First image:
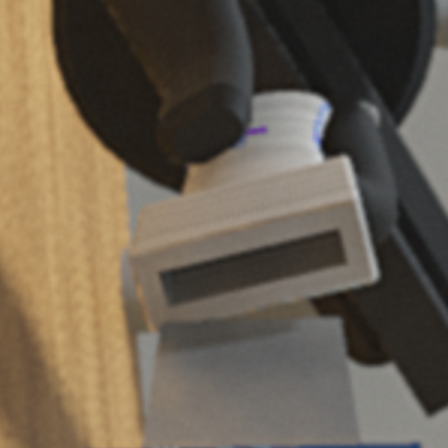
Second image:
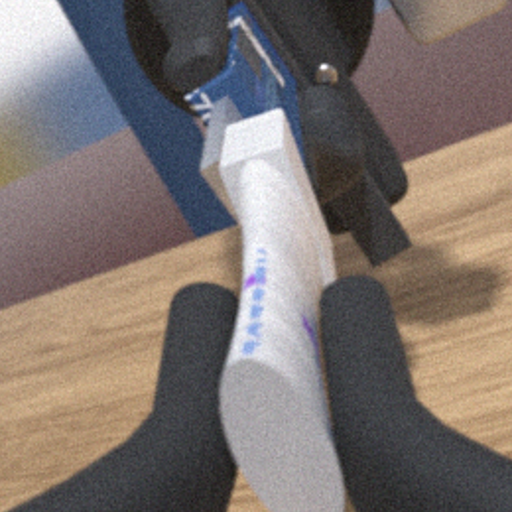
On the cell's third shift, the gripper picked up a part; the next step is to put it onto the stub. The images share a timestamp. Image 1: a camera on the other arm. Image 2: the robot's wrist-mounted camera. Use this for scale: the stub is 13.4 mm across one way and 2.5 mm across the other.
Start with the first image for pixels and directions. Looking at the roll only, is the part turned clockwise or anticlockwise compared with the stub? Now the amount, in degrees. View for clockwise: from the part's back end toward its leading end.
clockwise, 13°
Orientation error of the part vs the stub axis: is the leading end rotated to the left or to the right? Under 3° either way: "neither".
neither
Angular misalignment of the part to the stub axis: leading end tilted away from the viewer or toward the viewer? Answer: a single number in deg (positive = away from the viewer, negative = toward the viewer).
-1
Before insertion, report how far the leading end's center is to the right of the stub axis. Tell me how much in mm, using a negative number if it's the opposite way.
0
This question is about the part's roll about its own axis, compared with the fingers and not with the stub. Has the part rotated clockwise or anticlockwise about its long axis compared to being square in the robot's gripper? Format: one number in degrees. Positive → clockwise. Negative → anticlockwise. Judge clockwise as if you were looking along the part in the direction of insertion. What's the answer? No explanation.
-17
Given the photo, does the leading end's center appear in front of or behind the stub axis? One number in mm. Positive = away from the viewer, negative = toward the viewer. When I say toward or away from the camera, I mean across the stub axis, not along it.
-5
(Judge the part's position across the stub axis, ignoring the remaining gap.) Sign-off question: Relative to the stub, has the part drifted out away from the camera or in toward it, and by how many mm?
In toward the camera, 5 mm
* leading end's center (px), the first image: (253, 268)
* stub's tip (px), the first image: (250, 335)
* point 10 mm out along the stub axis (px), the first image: (250, 289)
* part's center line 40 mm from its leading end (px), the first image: (253, 141)
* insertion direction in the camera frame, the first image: [0.02, 0.37, -0.93]
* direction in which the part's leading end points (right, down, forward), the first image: [0.02, 0.36, -0.93]
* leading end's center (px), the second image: (279, 186)
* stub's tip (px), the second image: (242, 210)
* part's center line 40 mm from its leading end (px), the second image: (283, 393)
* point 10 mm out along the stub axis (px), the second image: (239, 249)
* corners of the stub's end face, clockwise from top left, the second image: (200, 171), (218, 159), (282, 249), (264, 259)
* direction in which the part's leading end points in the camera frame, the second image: [-0.03, -0.35, 0.94]
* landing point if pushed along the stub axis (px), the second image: (279, 185)
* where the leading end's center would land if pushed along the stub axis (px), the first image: (253, 268)
